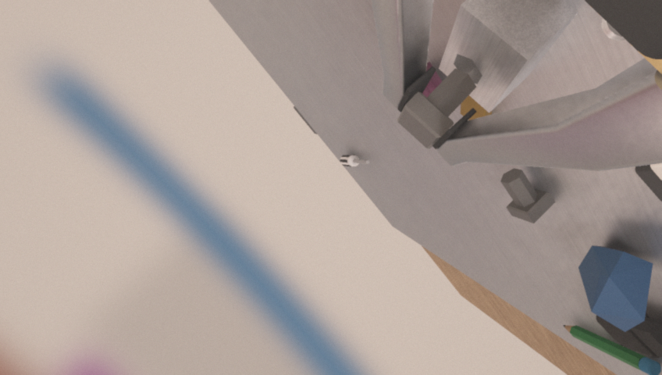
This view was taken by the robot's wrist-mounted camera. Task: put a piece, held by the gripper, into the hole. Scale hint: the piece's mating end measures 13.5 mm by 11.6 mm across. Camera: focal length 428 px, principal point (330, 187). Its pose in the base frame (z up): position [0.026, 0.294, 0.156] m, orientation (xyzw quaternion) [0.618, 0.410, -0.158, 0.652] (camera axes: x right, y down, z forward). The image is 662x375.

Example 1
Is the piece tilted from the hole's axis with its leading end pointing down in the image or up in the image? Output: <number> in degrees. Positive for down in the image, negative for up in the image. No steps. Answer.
-3
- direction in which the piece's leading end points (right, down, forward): [0.69, -0.71, 0.12]
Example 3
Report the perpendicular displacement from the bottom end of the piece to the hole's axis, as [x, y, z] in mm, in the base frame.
[-3.2, 1.8, 0.0]
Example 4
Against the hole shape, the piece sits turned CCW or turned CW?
CW
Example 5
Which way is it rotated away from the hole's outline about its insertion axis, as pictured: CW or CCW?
CW
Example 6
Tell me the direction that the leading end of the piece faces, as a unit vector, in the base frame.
[-0.04, -0.04, -1.00]
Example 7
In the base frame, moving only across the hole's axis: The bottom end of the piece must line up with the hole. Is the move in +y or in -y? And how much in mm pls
+y, 2 mm
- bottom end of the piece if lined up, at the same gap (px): (461, 74)
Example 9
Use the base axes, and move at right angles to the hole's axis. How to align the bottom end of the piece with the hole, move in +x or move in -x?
-x
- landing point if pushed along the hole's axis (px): (468, 75)
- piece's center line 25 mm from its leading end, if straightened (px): (420, 120)
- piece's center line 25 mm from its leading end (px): (423, 122)
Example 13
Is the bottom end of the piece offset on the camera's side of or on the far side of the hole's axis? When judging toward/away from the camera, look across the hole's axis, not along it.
far side
